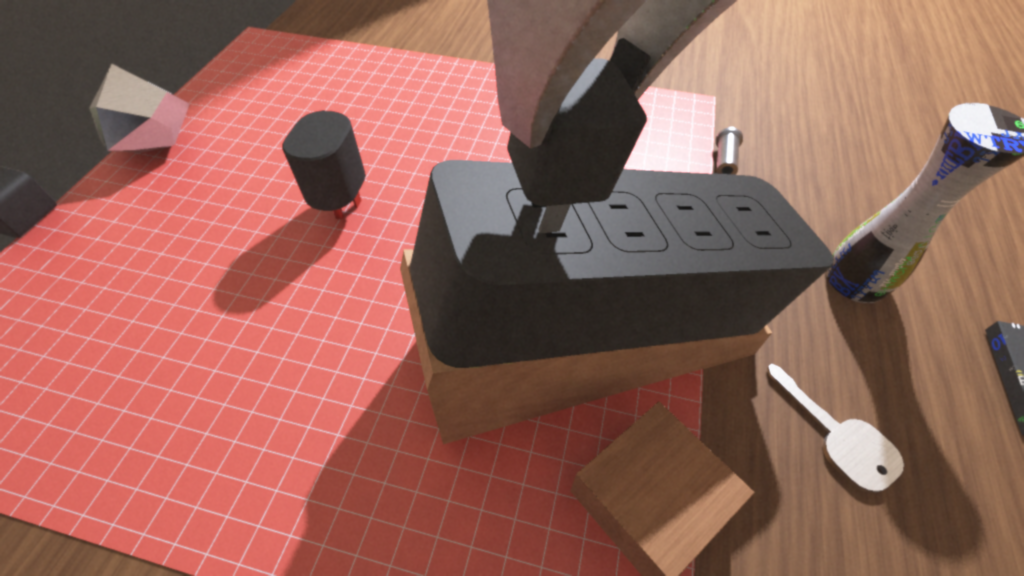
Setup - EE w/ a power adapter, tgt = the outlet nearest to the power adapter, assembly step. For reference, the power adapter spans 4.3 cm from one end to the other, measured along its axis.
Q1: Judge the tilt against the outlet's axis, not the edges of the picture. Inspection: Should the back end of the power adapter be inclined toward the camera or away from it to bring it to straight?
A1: The back end should be inclined 8° away from the camera.
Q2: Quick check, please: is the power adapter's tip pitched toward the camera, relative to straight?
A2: No
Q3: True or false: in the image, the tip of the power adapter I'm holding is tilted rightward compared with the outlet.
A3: True
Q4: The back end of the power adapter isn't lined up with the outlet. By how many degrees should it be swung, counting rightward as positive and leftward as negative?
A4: +3°
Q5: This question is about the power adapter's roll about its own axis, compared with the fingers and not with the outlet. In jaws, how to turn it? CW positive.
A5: -29°
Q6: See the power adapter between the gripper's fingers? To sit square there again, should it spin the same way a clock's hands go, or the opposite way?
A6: It should spin the opposite way to a clock's hands, by 29°.
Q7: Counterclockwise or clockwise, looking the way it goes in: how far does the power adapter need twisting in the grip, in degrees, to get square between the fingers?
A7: counterclockwise, 29 degrees
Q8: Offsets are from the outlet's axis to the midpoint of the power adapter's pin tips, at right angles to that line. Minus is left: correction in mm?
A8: 2 mm
